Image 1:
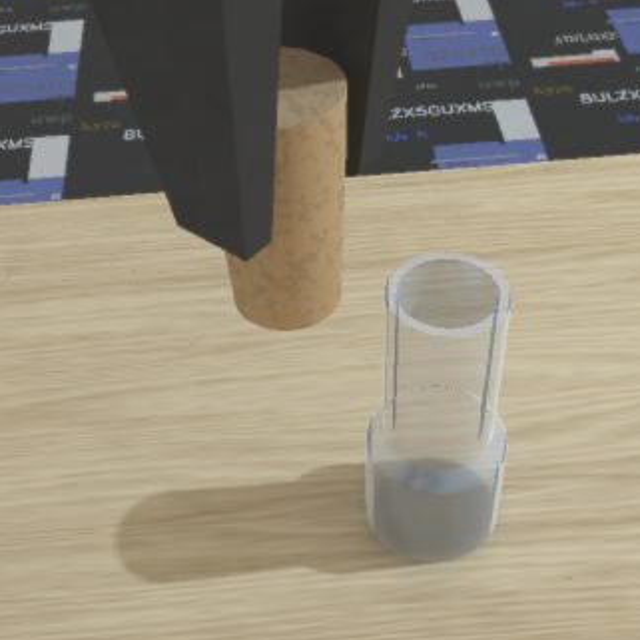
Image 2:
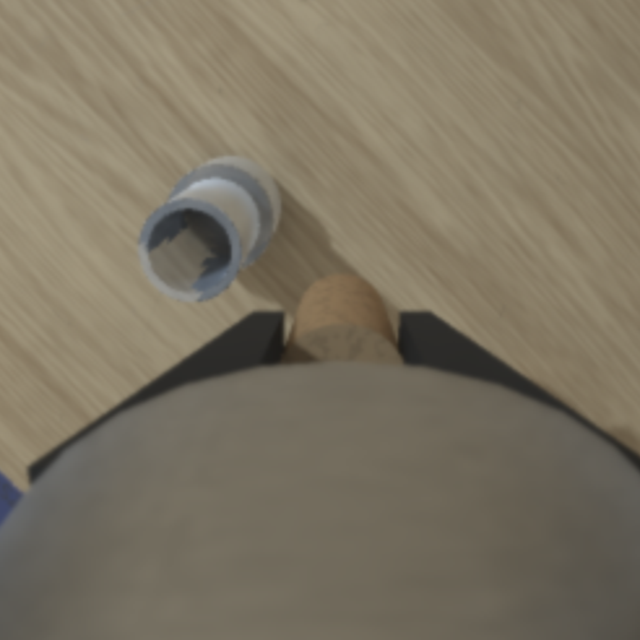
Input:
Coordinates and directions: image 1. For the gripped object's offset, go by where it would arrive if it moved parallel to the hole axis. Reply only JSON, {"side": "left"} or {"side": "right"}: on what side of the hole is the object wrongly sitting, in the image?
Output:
{"side": "left"}
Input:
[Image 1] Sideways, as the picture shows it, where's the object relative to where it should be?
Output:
Too far left
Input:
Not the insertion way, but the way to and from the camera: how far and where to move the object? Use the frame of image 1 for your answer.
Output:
26.1 mm farther from the camera
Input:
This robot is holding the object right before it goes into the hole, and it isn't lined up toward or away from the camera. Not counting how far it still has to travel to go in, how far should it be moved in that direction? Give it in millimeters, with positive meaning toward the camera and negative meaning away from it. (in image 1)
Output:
-26.1 mm
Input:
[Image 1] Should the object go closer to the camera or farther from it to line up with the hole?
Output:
Farther
